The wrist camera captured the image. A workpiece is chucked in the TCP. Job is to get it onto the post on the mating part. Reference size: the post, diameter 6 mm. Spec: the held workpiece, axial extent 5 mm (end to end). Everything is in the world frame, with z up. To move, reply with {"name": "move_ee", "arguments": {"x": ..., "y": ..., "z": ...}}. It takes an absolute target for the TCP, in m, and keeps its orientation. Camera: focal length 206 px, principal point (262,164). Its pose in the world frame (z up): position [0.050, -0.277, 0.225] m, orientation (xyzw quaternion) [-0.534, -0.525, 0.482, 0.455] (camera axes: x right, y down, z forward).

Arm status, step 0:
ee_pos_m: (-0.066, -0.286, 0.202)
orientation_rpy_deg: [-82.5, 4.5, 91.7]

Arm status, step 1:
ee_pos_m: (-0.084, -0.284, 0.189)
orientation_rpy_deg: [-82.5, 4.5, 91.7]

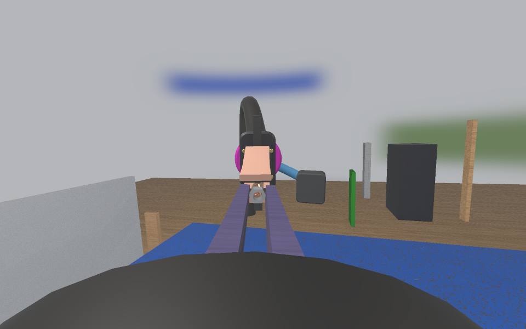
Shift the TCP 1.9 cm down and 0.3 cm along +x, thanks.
{"name": "move_ee", "arguments": {"x": -0.081, "y": -0.284, "z": 0.170}}
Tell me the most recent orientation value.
[-82.5, 4.5, 91.7]
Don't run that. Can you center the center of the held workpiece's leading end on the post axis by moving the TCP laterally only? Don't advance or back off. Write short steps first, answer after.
Now at (-0.084, -0.284, 0.189)
Move by (-0.001, 0.000, -0.005)
x: -0.084 - 0.001 = -0.085
y: -0.284 + 0.000 = -0.284
z: 0.189 - 0.005 = 0.184
Answer: {"name": "move_ee", "arguments": {"x": -0.085, "y": -0.284, "z": 0.184}}
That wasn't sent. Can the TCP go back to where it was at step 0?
{"name": "move_ee", "arguments": {"x": -0.066, "y": -0.286, "z": 0.202}}
